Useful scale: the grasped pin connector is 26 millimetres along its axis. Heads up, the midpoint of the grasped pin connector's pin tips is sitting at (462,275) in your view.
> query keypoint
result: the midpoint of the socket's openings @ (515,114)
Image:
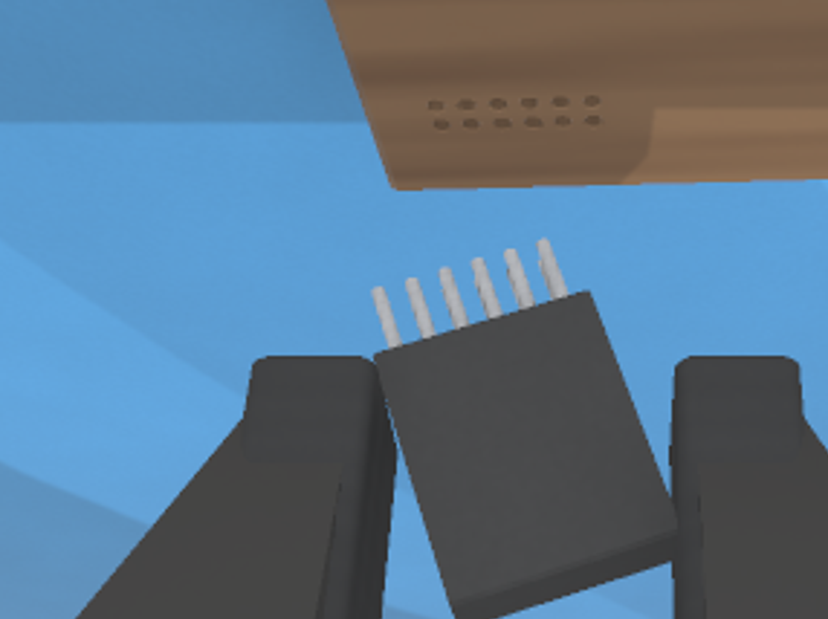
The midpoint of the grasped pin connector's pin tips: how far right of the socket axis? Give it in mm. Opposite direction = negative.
-3.6
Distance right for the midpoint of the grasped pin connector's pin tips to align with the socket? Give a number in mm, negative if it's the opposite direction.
3.6
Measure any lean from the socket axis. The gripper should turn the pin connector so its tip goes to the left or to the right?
So the tip goes to the right.
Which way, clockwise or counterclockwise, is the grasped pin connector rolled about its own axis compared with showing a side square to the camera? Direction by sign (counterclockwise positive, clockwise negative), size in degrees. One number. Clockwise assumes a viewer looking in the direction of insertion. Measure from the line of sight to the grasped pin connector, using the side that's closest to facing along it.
-4
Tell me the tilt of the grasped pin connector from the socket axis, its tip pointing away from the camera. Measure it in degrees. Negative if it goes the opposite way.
3
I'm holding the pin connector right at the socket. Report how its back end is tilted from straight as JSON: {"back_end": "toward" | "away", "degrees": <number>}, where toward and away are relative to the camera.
{"back_end": "toward", "degrees": 3}
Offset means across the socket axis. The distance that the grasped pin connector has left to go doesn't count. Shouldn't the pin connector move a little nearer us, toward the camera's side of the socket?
No
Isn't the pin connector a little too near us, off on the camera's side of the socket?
Yes
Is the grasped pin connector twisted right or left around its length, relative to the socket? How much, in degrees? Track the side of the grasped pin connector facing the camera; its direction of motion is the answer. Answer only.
Right, 3°
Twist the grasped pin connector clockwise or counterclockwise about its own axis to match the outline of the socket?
Counterclockwise
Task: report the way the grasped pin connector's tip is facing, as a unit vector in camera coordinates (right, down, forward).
[-0.32, -0.87, 0.37]
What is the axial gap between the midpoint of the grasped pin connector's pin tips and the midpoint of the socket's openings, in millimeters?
17.1 mm
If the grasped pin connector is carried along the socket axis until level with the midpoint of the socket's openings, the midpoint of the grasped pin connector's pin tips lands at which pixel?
(471,88)
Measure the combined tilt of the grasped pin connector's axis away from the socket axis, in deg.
19°
